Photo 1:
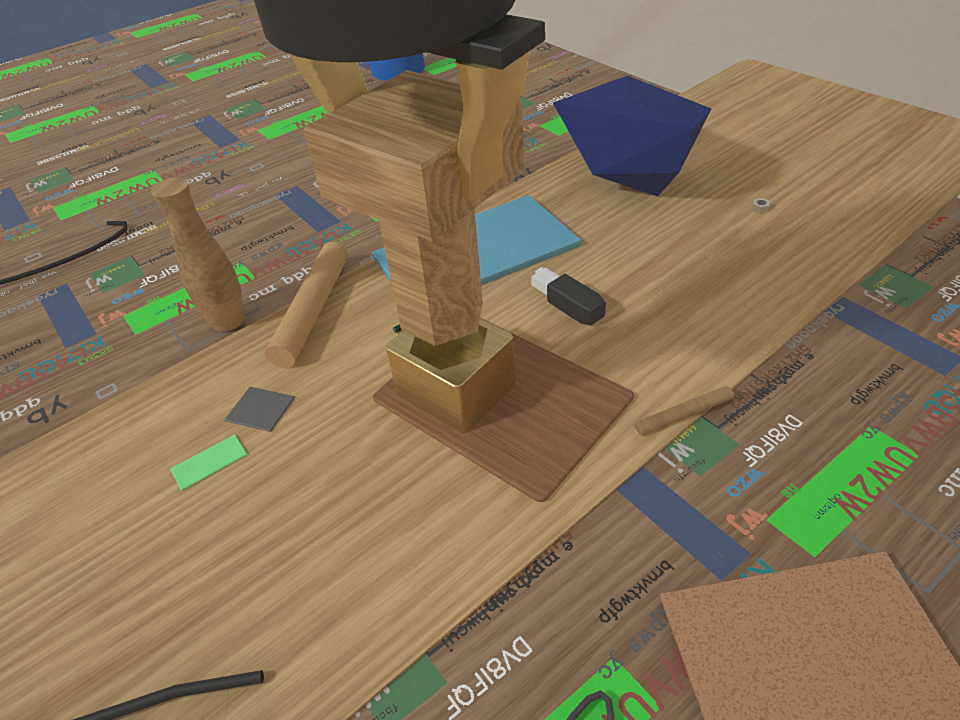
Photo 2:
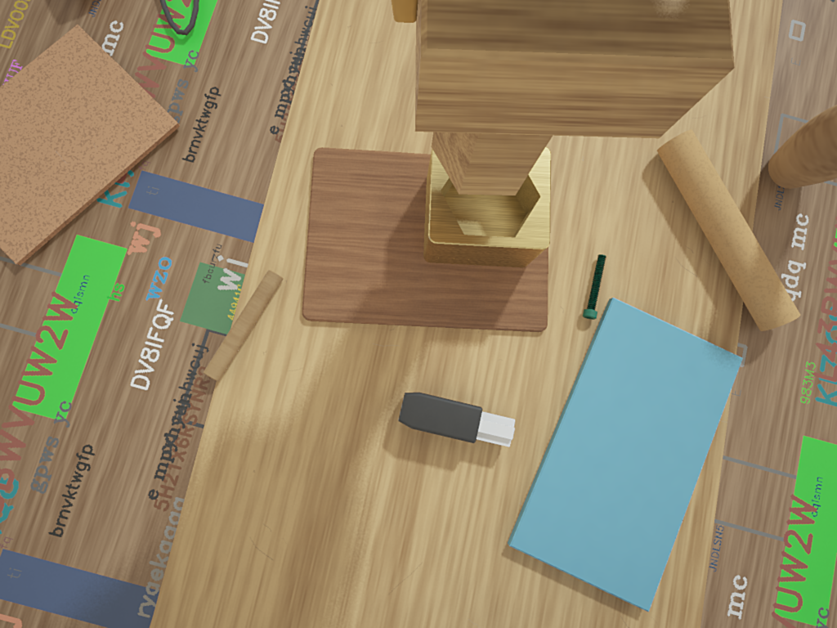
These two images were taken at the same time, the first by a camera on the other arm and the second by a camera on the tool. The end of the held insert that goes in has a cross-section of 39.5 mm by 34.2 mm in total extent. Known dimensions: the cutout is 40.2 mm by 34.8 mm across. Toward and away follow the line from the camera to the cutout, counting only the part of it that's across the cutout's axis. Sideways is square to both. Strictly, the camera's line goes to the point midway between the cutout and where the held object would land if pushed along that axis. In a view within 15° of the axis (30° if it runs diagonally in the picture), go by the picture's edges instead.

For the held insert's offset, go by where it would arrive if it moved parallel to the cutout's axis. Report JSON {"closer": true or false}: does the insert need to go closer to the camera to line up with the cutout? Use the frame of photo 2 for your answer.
{"closer": true}

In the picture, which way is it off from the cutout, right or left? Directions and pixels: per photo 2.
left

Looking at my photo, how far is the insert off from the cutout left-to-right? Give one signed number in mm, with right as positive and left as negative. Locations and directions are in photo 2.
-8 mm

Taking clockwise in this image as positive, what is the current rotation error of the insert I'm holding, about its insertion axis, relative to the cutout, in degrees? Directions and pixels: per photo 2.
-2°

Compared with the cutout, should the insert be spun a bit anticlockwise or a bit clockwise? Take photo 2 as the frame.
clockwise

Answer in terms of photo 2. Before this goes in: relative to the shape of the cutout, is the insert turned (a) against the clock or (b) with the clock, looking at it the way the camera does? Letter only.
a
